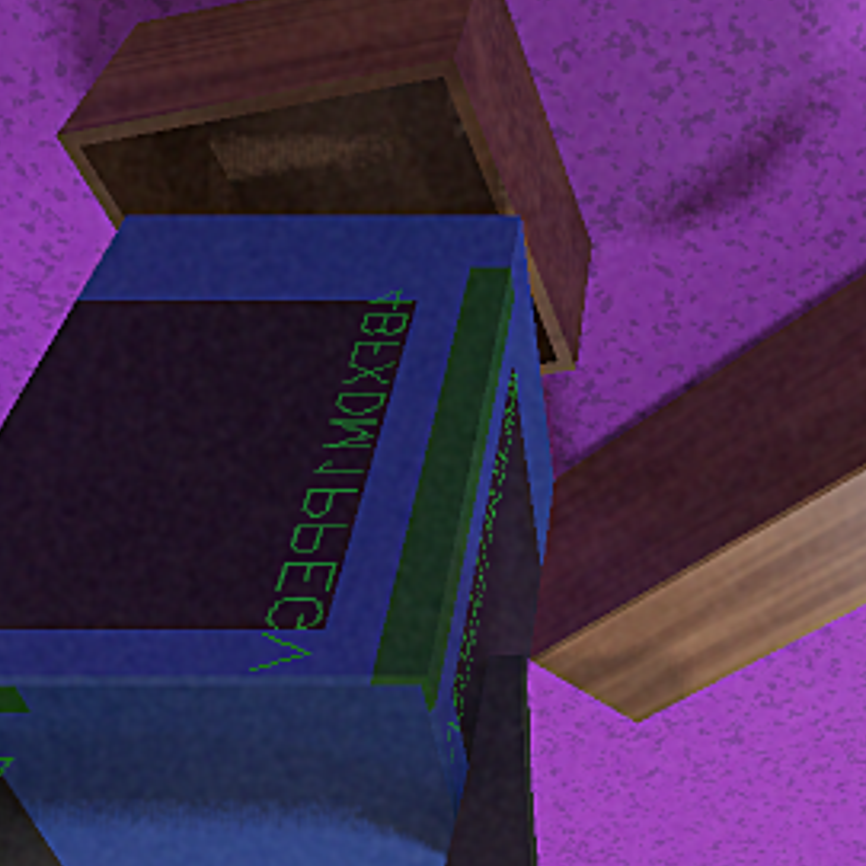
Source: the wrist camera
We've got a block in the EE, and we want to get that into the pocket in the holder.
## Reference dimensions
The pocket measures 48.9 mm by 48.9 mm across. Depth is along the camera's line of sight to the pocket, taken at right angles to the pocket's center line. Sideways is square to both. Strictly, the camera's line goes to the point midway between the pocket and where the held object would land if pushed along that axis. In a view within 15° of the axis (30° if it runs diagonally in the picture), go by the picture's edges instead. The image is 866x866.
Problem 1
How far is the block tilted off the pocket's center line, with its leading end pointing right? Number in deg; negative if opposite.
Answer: 0
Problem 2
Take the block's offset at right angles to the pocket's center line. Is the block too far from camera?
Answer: Yes
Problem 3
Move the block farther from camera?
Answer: No
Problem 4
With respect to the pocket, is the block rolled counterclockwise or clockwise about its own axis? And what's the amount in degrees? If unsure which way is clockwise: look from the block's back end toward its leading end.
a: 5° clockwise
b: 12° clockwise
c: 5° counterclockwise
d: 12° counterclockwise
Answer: b
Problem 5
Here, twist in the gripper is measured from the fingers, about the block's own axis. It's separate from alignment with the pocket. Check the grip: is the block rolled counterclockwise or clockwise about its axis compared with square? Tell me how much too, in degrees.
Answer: 0°
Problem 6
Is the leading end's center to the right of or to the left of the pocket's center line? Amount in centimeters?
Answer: 0.72 cm right
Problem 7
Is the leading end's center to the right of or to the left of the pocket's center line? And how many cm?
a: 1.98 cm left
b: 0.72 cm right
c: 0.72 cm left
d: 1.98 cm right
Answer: b
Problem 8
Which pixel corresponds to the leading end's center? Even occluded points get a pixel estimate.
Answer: [359, 357]
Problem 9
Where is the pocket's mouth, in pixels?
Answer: [334, 261]
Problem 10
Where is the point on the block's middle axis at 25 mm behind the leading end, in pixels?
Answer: [313, 501]
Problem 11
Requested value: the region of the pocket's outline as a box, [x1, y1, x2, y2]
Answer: [78, 76, 558, 411]
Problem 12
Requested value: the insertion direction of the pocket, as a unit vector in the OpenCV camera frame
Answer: [0.00, -0.63, 0.78]
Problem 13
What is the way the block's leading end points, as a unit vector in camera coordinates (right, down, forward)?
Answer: [0.00, -0.63, 0.78]
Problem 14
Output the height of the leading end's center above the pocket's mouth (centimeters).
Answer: 1.10
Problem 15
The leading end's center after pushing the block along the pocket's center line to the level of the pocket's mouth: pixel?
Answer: [376, 303]
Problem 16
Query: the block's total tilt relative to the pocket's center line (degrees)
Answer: 0
